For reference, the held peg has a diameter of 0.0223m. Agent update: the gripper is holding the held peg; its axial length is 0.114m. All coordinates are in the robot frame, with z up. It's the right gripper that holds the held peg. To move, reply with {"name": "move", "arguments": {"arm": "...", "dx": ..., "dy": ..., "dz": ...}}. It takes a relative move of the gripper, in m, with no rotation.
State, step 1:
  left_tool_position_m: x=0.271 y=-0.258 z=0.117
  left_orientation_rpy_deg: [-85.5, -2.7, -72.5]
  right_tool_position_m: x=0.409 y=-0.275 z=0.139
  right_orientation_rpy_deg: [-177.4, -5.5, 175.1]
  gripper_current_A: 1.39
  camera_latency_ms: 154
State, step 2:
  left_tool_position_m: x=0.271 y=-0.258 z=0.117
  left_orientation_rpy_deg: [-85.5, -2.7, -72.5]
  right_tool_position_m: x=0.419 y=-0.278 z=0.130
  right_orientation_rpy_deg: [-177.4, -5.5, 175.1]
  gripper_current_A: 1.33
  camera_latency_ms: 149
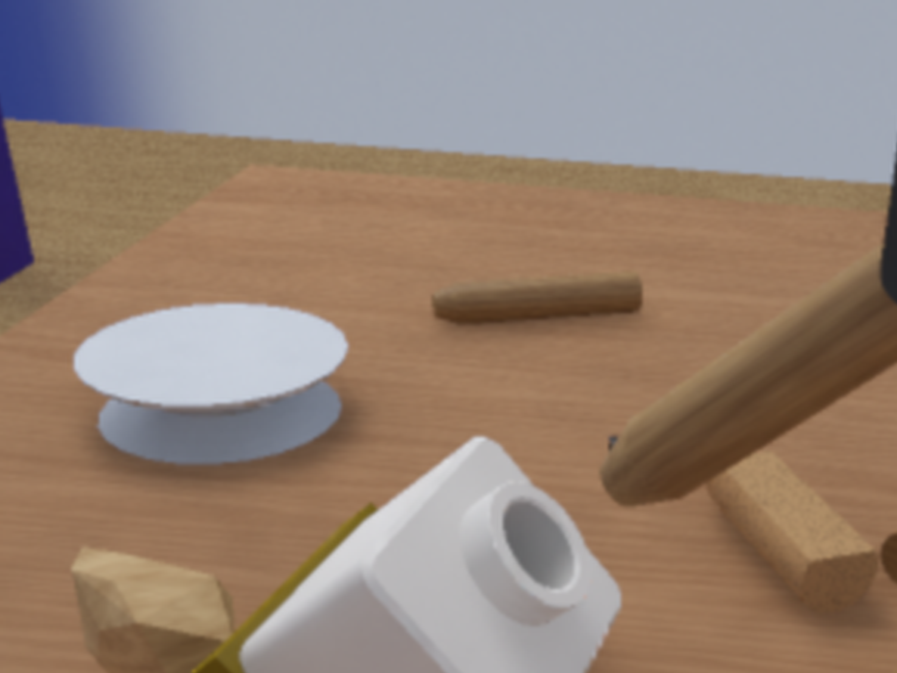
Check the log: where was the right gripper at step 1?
x=0.409 y=-0.275 z=0.139
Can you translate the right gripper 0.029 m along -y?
{"name": "move", "arguments": {"arm": "right", "dx": 0.000, "dy": -0.029, "dz": 0.000}}
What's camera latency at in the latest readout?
149 ms
